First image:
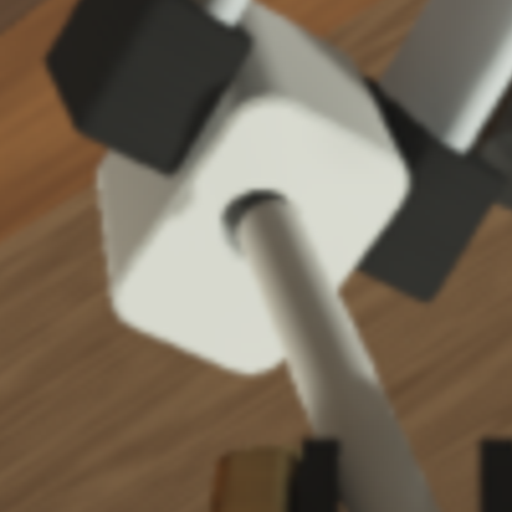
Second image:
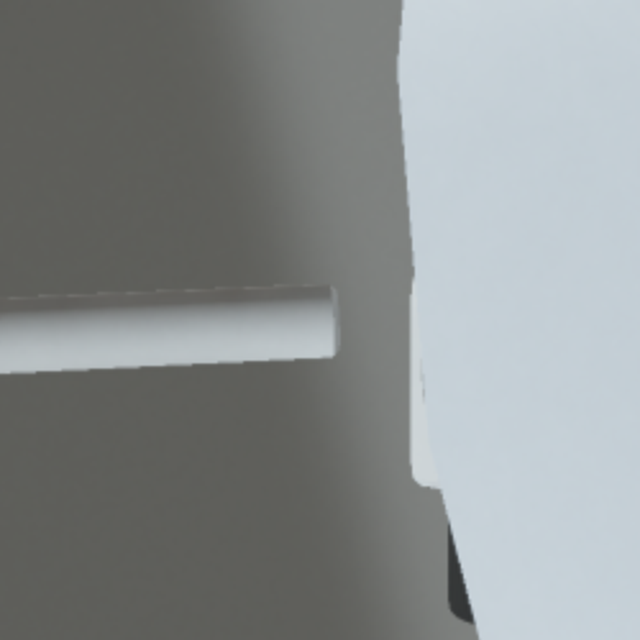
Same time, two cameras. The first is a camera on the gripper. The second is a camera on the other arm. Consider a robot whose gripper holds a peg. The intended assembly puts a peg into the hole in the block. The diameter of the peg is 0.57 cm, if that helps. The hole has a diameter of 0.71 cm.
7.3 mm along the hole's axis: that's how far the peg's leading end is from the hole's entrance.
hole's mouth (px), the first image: (258, 225)
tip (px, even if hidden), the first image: (269, 226)
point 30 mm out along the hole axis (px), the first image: (317, 429)
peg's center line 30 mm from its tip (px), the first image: (362, 443)
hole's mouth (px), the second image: (425, 355)
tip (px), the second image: (337, 320)
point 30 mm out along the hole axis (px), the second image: (49, 352)
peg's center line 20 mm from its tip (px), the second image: (76, 332)
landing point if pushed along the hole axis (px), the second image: (430, 320)
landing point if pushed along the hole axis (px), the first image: (257, 185)

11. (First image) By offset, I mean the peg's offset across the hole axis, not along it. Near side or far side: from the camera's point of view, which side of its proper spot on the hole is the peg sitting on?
Near side

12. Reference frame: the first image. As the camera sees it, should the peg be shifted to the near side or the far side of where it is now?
the far side

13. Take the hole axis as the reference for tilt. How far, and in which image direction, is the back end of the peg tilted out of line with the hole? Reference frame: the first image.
4° to the right

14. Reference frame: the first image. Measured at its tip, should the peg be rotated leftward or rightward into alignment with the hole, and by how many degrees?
Rightward, 4°
